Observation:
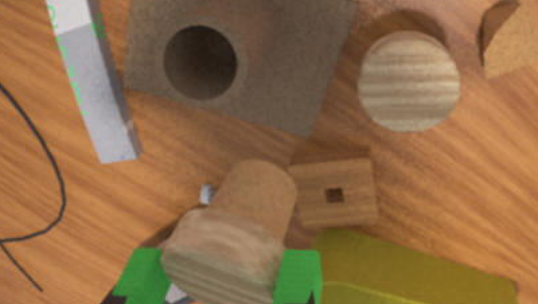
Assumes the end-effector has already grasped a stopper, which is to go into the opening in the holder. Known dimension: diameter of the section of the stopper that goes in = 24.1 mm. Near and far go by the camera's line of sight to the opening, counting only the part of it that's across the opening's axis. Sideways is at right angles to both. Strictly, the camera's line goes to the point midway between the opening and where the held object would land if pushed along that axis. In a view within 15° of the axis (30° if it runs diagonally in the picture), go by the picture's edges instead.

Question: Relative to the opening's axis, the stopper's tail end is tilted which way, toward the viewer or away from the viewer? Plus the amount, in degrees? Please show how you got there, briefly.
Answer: Tip at [263, 185]
30 mm back along its center line: [226, 266]
If it were straight, that would be at [239, 254]
The difference has a component of 19.9 px away from the viewer
At about 2.61 px/mm, that's 19.9 / 2.61 = 7.6 mm
Its tail end leans asin(7.6 / 30) = 15° that way, so its tip points toward the viewer
So: away, 15°
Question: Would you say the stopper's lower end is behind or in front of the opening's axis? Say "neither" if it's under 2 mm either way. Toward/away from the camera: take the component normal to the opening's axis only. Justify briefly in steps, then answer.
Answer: Tip at [263, 185], opening at [199, 63]
Gap along the axis ≈ 14.3 mm
Pushed straight in, it lands at [272, 161]
Its miss has a component of 43.2 px away from the viewer
Scale that way ≈ 2.75 px/mm
Offset = 43.2 / 2.75 = 15.7 mm
So: behind
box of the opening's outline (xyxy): [163, 25, 237, 99]
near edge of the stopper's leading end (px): [279, 167]
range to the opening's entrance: 13.2 cm
